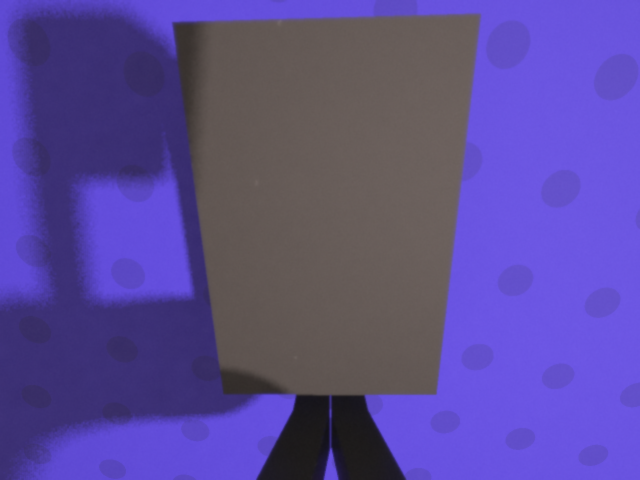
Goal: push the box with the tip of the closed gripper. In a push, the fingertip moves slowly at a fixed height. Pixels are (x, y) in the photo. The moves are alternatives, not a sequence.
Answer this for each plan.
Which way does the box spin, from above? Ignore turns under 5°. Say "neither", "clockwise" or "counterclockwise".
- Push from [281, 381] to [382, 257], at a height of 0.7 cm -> counterclockwise
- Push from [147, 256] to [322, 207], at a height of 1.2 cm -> neither
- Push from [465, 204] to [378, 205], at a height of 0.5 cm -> neither
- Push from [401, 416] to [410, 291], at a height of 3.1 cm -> counterclockwise
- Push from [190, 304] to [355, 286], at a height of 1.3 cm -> counterclockwise
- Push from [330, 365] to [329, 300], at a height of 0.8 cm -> neither
